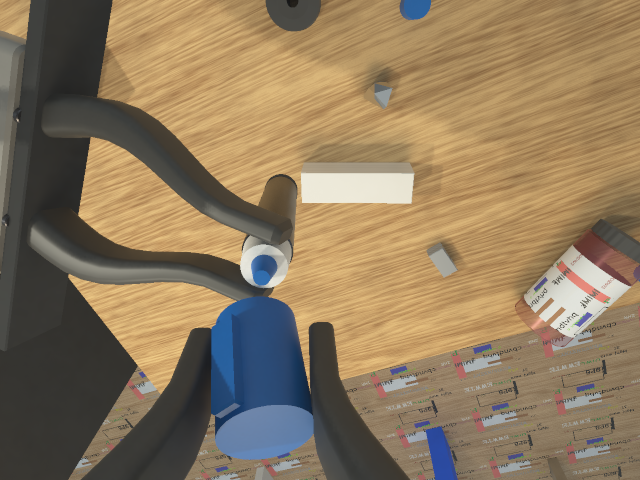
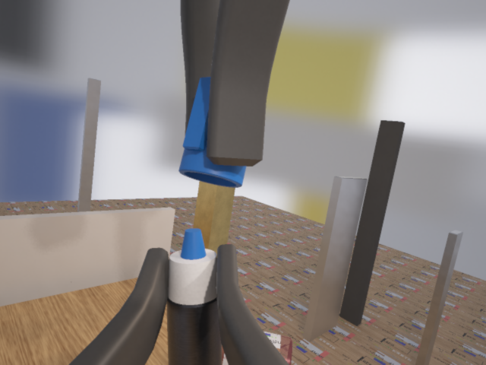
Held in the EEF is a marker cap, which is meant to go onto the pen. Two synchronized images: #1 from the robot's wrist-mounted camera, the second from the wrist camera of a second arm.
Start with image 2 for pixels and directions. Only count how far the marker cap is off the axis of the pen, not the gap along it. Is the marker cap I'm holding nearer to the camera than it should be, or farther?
It's farther than it should be.
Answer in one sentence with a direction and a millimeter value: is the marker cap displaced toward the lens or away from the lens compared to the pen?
It is displaced 1.1 mm away from the lens.
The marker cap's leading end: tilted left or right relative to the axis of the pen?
Left
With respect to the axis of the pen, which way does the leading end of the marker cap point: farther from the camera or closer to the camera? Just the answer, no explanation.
Closer
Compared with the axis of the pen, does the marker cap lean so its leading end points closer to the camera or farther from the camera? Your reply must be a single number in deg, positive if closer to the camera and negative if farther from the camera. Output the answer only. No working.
13.5
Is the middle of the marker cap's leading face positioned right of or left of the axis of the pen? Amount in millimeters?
Right, 5.4 mm
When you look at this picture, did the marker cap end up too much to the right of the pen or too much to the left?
right
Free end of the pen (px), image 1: (261, 278)
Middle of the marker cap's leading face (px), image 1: (255, 324)
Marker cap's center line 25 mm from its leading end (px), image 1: (265, 419)
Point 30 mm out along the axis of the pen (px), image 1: (247, 339)
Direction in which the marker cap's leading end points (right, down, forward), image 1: [-0.20, -0.59, 0.78]
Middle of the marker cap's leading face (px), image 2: (210, 179)
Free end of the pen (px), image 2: (192, 230)
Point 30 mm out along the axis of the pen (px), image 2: (191, 128)
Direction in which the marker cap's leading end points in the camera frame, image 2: [-0.21, 0.96, -0.16]
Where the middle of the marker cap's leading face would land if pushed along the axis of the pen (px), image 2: (210, 228)
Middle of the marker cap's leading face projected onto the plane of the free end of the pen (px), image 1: (261, 295)
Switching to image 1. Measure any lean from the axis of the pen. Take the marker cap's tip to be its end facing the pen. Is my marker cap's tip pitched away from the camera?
No.
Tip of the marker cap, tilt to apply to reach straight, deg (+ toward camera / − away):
-14.8°
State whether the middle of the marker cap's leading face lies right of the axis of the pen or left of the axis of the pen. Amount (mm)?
Right, 1.1 mm
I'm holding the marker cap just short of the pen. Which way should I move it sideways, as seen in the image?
Left.
